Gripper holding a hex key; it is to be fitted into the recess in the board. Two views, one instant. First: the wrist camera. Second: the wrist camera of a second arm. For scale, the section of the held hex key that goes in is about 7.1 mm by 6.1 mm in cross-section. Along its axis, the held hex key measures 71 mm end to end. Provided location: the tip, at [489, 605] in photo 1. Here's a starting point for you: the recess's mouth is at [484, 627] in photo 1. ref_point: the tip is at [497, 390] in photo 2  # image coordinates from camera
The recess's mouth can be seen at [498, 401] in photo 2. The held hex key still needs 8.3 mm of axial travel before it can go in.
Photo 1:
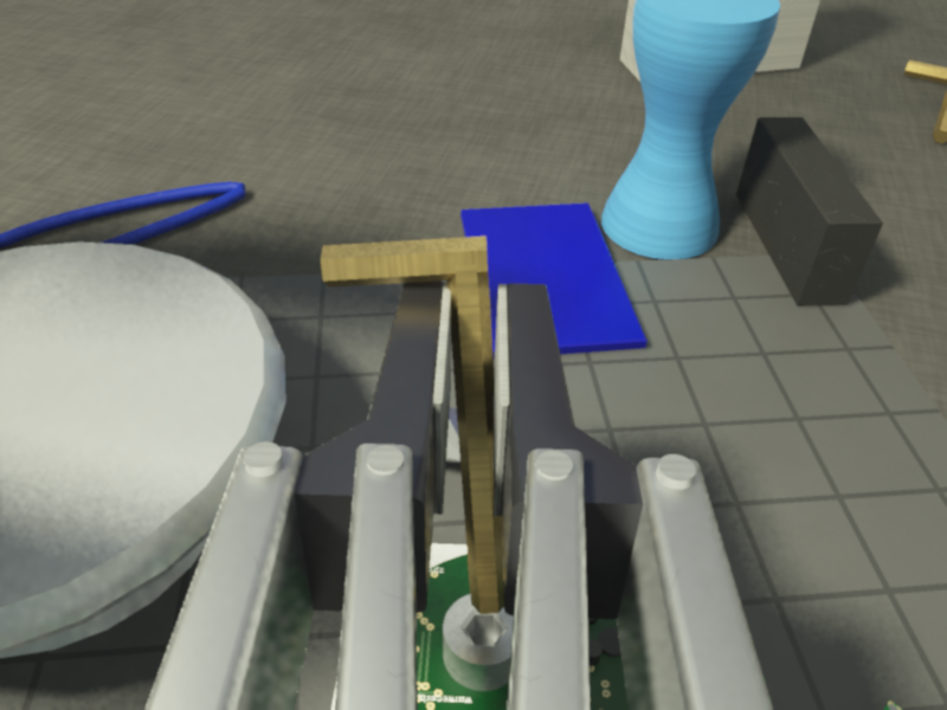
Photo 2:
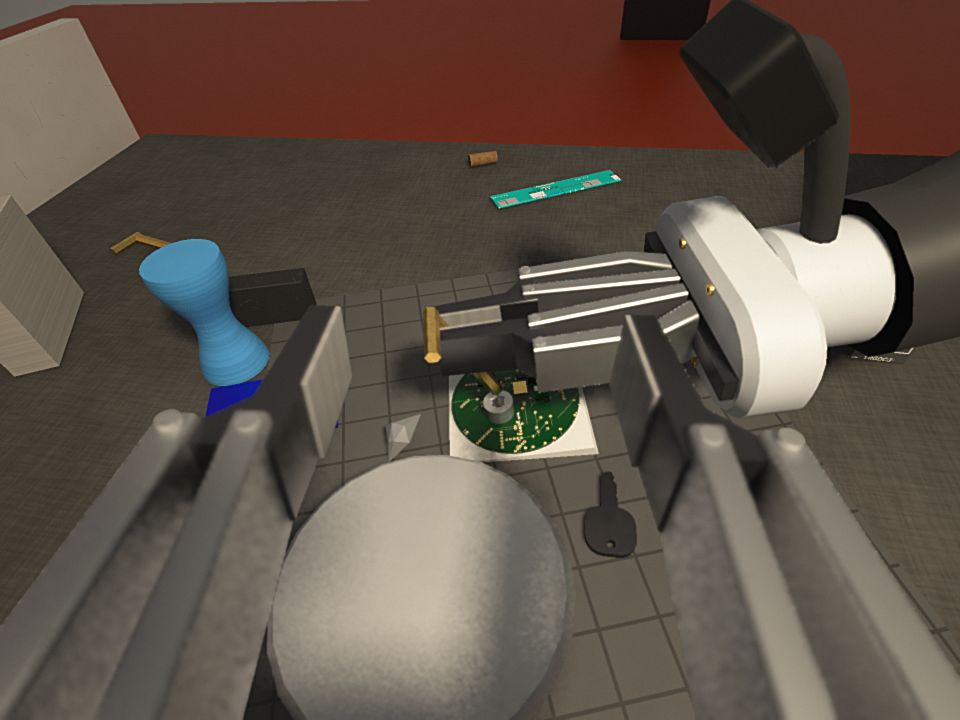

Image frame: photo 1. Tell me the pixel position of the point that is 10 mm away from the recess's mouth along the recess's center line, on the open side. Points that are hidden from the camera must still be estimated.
[485, 597]
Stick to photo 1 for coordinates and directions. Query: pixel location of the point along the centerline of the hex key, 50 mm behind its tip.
[472, 359]
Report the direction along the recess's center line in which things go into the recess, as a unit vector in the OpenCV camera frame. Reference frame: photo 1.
[-0.02, 0.78, 0.62]
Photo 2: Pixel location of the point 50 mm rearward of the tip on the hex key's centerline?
[450, 339]
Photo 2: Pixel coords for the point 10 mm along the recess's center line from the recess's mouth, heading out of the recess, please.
[496, 389]
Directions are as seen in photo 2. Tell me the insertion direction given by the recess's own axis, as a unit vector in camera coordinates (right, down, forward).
[0.13, 0.69, 0.71]
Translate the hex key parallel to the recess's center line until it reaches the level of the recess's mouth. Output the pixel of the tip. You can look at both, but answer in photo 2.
[498, 400]
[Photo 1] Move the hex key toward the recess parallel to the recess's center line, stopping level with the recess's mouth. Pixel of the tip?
[488, 629]
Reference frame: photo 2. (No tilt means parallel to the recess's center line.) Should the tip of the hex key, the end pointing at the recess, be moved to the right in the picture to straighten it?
No
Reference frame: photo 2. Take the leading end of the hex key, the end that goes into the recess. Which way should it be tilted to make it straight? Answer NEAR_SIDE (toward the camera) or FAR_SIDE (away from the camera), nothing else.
NEAR_SIDE
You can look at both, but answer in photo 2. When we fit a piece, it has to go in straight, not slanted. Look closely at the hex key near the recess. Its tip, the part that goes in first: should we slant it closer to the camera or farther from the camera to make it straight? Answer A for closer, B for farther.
A
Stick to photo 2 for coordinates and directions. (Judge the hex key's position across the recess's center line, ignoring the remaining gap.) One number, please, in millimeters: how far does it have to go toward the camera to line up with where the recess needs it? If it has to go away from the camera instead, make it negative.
+0.8 mm
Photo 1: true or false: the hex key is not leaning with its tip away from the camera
true
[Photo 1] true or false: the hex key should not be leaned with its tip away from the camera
false
